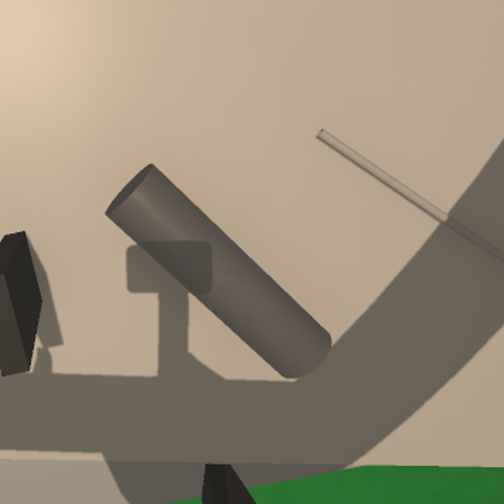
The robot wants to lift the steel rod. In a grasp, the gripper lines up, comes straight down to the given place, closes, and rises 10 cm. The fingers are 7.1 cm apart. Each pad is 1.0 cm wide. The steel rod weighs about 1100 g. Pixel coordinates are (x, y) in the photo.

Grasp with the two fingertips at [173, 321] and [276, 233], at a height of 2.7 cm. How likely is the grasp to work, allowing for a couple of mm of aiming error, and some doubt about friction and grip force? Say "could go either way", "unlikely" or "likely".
unlikely
